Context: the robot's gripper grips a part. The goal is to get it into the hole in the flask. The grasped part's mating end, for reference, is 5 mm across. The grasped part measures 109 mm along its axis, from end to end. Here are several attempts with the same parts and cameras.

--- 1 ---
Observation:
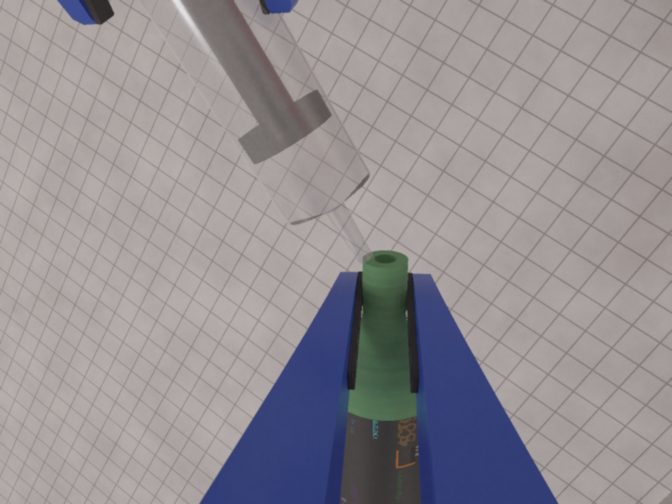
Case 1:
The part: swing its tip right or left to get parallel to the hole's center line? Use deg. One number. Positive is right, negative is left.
-29

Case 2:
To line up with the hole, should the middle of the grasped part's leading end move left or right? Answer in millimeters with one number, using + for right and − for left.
4.9

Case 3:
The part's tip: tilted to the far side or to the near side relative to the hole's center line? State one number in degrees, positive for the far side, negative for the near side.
4

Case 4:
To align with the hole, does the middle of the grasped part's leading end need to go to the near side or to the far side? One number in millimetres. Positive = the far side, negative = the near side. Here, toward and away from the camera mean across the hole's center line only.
5.5

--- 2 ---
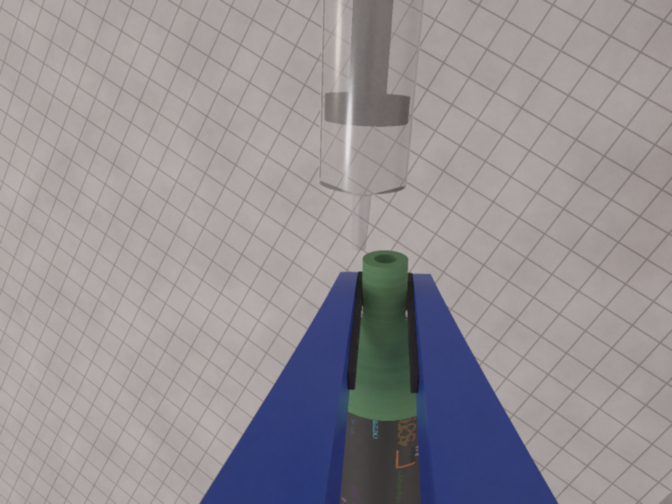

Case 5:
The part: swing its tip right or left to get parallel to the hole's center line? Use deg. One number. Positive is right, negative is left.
3

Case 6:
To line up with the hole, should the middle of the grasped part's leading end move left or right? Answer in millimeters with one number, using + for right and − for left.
7.1

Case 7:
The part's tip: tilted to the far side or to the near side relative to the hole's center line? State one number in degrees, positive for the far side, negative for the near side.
0

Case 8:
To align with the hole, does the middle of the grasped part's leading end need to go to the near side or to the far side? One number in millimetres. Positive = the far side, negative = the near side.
-6.5

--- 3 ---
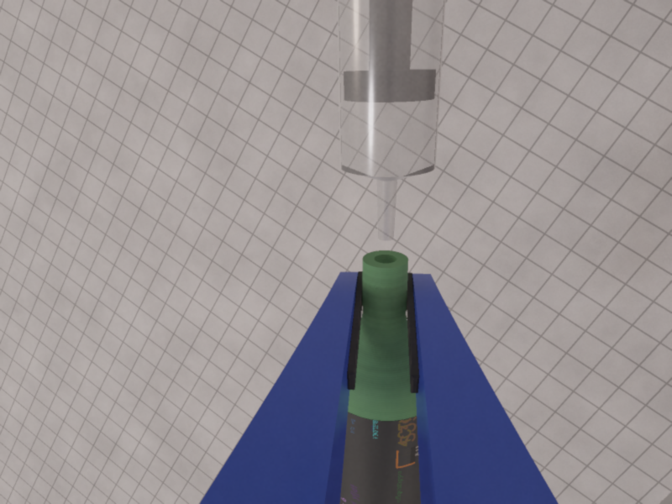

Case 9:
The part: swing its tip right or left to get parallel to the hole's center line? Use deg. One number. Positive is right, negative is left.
0

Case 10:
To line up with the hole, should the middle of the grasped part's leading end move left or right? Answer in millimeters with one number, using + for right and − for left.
0.0

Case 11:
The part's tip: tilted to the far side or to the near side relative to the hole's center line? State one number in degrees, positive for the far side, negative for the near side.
0

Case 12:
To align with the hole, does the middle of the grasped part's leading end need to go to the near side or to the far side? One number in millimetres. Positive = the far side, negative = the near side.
0.0

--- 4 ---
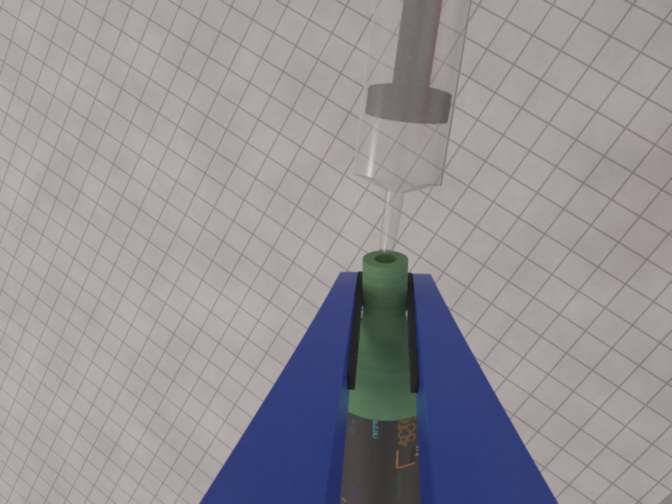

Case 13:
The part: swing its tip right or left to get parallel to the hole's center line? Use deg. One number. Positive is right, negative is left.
7

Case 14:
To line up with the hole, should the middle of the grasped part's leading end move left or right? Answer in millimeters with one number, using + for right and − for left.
-0.3

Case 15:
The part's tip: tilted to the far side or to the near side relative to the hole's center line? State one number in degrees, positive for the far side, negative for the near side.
-12

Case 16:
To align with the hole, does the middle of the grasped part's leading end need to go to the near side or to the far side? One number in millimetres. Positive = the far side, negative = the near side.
-1.4

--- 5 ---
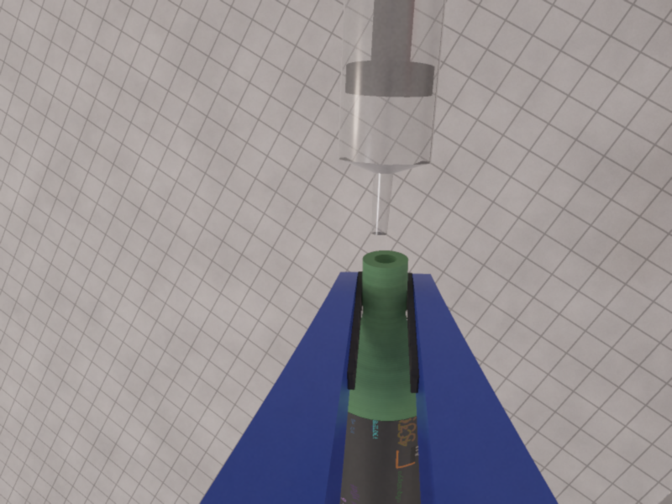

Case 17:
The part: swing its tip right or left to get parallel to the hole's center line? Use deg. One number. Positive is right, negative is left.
3

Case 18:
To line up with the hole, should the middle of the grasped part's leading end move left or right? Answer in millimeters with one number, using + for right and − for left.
1.7

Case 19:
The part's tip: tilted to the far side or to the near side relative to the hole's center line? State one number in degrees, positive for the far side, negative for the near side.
-7

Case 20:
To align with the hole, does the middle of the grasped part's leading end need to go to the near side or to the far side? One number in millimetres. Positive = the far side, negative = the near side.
-0.3

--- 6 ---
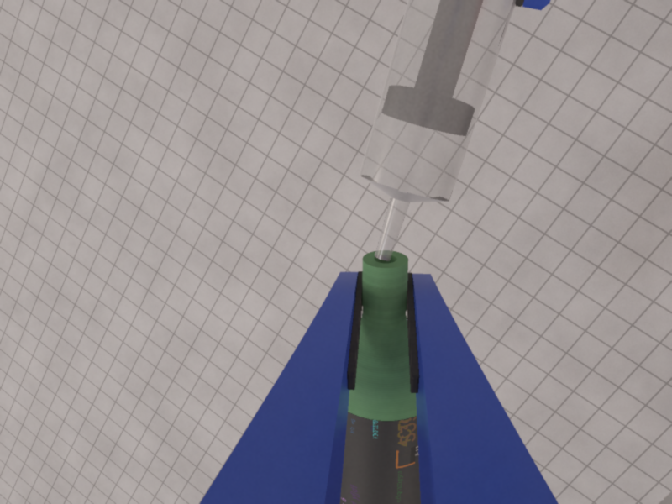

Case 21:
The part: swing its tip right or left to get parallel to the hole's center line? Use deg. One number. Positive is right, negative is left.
16

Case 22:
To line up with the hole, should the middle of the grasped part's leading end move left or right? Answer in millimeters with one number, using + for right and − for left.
0.8

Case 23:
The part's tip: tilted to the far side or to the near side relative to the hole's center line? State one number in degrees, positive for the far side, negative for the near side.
-10

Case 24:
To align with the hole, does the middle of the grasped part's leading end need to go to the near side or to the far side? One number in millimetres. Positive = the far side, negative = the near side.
3.0

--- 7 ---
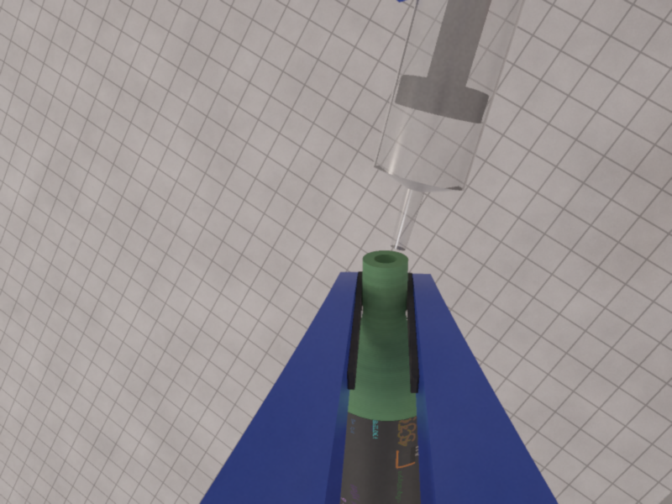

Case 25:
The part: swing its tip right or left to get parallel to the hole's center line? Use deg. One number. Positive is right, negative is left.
14

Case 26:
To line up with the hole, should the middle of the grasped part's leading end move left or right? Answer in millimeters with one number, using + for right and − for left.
-3.1

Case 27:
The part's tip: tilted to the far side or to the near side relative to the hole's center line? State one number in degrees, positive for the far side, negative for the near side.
-7

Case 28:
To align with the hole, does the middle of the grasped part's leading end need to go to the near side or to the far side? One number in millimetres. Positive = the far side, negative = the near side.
0.8

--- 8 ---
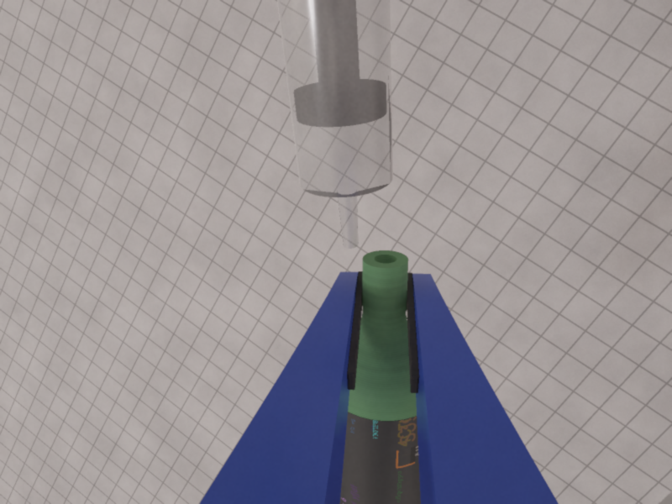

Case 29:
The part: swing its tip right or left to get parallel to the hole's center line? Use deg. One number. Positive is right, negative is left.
-3

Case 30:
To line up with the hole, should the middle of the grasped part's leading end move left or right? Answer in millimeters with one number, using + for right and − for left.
9.0

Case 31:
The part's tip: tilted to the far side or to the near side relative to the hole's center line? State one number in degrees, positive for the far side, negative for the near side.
8

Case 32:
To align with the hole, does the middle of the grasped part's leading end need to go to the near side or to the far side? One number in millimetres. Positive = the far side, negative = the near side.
-2.4
